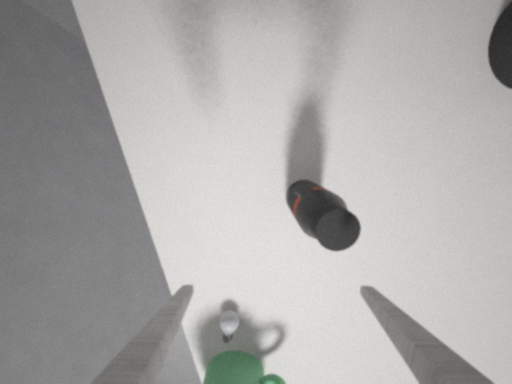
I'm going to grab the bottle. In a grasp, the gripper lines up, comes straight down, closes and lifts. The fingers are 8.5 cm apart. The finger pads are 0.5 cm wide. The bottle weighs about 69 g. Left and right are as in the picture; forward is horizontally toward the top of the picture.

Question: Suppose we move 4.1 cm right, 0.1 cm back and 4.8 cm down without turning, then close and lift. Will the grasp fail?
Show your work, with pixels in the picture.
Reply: Open fingertips: (267, 245) and (380, 246)
Their height above the table: 7.4 cm
Way in: clear.
Between the pads: nothing. They close 0.3 cm to the side of it.
Answer: Yes.

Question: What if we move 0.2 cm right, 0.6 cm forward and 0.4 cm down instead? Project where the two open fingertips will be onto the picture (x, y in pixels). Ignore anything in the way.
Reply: (199, 273) and (361, 274)

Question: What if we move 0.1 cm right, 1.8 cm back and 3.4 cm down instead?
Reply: (211, 277) and (332, 278)
